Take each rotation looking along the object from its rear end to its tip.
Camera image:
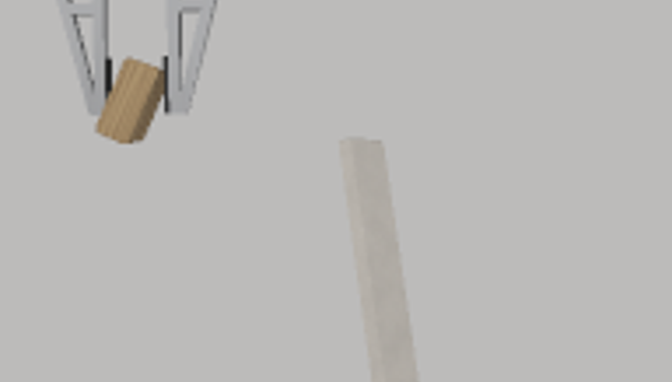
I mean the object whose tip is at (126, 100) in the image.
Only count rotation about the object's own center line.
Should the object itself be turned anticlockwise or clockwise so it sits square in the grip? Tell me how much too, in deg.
23° clockwise
